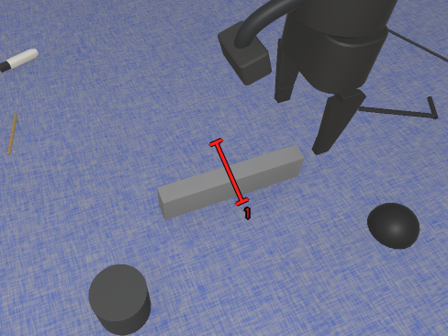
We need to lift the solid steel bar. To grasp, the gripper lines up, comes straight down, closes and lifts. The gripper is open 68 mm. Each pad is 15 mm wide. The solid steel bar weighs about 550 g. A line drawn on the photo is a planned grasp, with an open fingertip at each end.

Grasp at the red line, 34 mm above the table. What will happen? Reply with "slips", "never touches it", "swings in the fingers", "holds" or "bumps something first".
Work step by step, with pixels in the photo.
Open fingertips: [216, 142] and [242, 201]
Way in: clear.
Between the pads: nothing. They close 4 mm short of it.
Answer: never touches it
